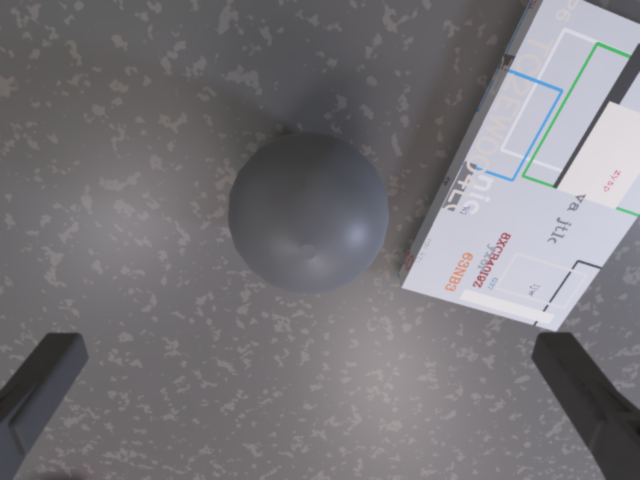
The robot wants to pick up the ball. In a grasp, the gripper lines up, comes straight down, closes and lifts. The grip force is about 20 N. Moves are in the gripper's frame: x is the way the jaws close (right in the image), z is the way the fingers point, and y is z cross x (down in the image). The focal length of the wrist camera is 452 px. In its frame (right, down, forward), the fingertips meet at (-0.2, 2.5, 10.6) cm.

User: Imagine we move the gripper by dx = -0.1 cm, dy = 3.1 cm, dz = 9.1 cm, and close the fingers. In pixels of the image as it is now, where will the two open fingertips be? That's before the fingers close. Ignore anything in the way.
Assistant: (192, 265) and (427, 266)

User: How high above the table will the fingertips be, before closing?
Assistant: 5.0 cm

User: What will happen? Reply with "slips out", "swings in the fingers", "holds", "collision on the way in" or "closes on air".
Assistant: slips out
